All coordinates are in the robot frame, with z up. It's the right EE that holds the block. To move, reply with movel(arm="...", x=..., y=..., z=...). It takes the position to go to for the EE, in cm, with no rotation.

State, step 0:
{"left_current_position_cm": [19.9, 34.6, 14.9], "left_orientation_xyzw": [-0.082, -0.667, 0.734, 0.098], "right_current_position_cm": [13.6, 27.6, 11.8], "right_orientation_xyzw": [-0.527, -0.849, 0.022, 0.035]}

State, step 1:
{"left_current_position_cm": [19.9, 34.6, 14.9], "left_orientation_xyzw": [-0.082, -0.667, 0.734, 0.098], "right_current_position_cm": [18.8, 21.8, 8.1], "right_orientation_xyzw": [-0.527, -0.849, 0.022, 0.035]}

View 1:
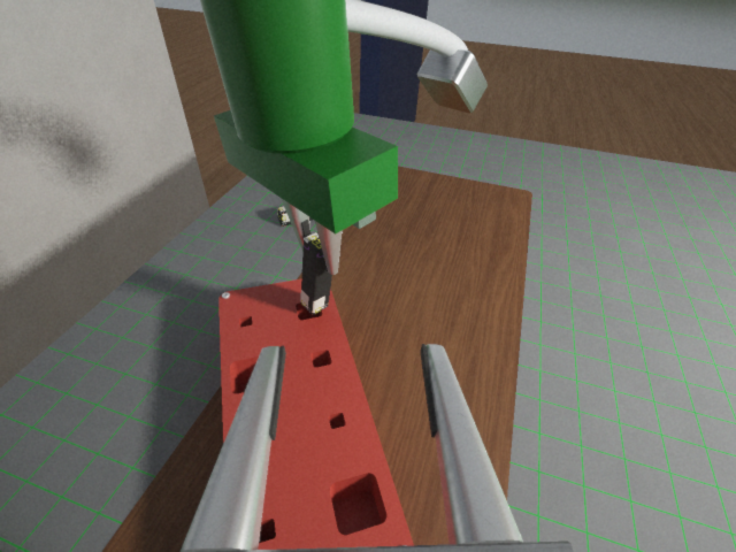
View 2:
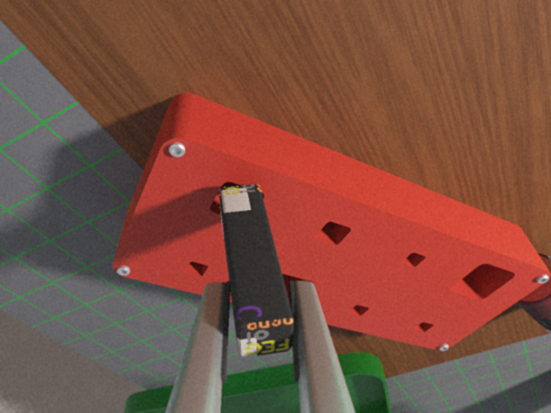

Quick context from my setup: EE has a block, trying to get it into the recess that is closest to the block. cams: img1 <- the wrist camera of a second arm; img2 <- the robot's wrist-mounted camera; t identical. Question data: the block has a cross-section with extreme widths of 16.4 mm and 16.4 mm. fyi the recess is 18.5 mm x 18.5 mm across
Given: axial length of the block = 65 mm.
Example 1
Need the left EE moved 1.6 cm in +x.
movel(arm="left", x=21.5, y=34.6, z=14.9)
